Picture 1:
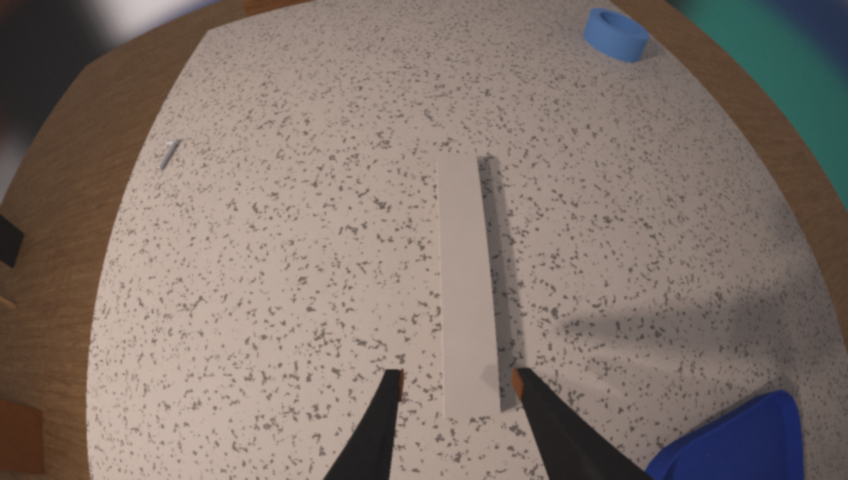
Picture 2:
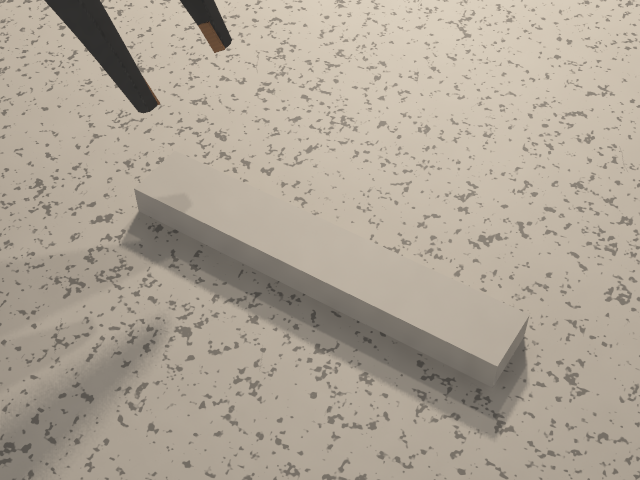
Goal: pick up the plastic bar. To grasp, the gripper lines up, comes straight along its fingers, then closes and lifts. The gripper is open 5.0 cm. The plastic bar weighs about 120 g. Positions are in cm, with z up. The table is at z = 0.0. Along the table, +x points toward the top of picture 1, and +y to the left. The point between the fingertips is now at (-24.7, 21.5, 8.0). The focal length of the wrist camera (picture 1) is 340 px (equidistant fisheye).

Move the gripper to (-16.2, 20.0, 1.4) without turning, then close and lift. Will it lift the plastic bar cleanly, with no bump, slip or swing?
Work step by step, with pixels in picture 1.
Open fingertips: (433, 266) and (501, 267)
Their height above the table: 1.4 cm
Way in: clear.
The fingers overlap it by 0.7 cm from their tips.
Width at the pads: 3.4 cm
Once gripped, the pads press on it head-on.
Weight: about 120 g
Center of mass: (463, 267)
The pads can hold that.
Answer: Yes
